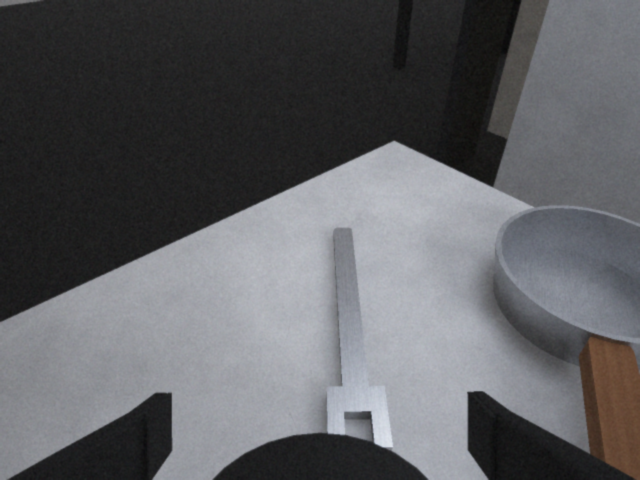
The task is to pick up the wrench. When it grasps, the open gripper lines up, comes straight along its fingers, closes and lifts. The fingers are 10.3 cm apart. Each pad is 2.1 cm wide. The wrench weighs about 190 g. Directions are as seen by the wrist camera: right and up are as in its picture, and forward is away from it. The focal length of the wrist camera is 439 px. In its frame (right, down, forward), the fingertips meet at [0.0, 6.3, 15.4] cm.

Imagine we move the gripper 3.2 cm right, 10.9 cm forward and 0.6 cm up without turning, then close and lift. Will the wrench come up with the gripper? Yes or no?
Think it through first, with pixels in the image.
Open fingertips: [287, 336] and [459, 336]
Their height above the table: 1.3 cm
Way in: clear.
The fingers overlap it by 0.5 cm from their tips.
Width at the pads: 1.4 cm
Once gripped, the pads press on it about 10° from head-on.
Weight: about 190 g
Center of mass: [350, 325]
The pads can hold that.
Answer: Yes

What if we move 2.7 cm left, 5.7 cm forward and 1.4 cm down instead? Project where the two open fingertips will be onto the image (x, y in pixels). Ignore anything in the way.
[155, 402] and [370, 401]

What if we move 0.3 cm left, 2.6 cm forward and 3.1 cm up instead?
[186, 320] and [437, 319]

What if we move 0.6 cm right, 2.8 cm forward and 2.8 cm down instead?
[211, 459] and [459, 458]

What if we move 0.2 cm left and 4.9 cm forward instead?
[204, 377] and [427, 376]

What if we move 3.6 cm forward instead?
[200, 387] and [439, 386]

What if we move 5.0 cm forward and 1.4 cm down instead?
[209, 406] and [430, 406]

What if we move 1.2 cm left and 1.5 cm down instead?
[139, 463] and [434, 462]
